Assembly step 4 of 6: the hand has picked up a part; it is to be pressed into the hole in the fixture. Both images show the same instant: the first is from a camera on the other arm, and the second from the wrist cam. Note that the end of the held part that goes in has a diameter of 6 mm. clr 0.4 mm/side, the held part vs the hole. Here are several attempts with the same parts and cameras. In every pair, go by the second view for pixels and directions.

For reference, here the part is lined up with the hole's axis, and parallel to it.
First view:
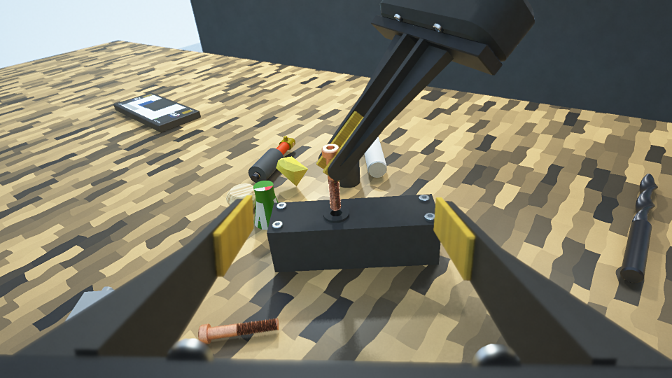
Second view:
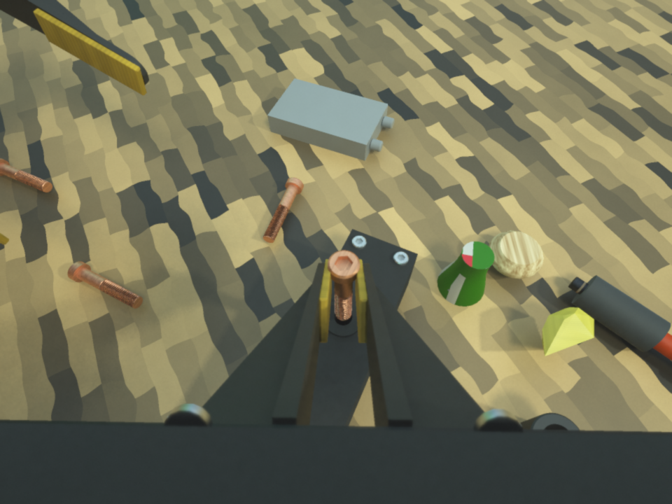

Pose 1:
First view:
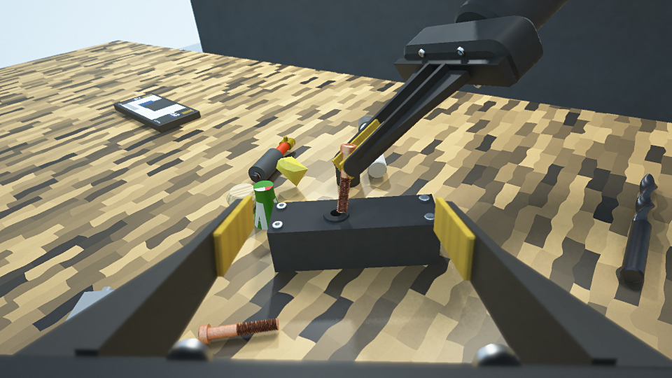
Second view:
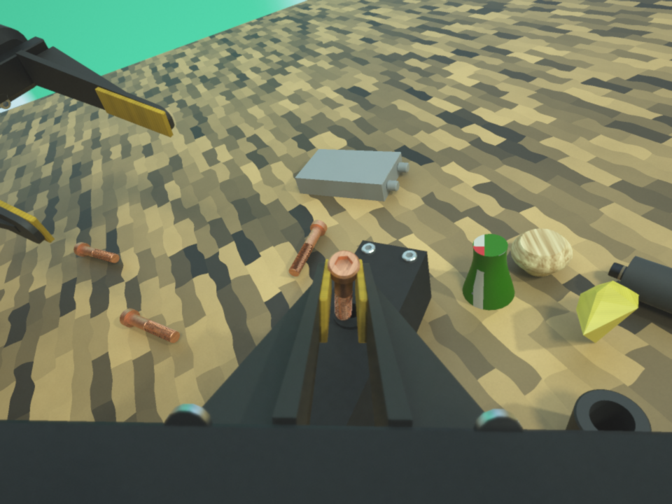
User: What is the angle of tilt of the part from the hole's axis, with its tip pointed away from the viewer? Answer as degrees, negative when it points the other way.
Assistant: +19

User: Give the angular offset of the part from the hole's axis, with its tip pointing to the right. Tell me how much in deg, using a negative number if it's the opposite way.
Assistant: -7
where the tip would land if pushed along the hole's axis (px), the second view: [344, 316]
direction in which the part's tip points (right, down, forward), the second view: [0.01, 0.50, 0.86]

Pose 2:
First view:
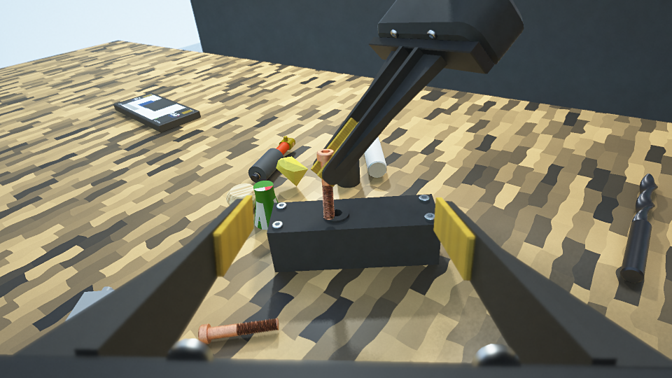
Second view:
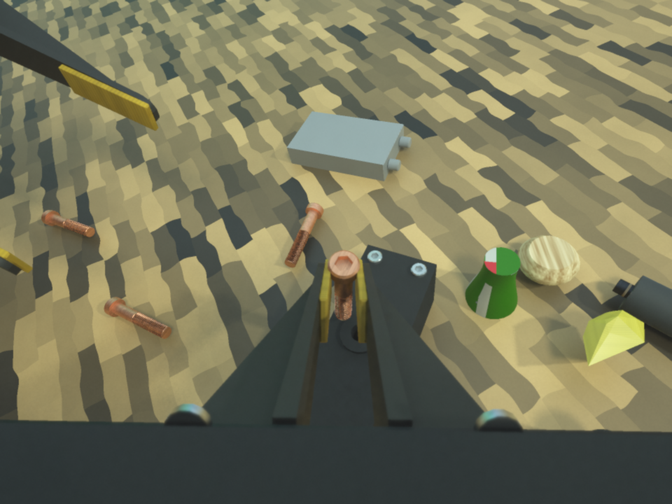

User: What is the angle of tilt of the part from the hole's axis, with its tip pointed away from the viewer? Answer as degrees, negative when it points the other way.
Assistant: +7

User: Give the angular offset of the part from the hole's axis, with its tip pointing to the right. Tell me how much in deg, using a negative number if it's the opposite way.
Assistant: -7
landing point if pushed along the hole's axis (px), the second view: [344, 316]
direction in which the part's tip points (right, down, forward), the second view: [0.01, 0.50, 0.86]
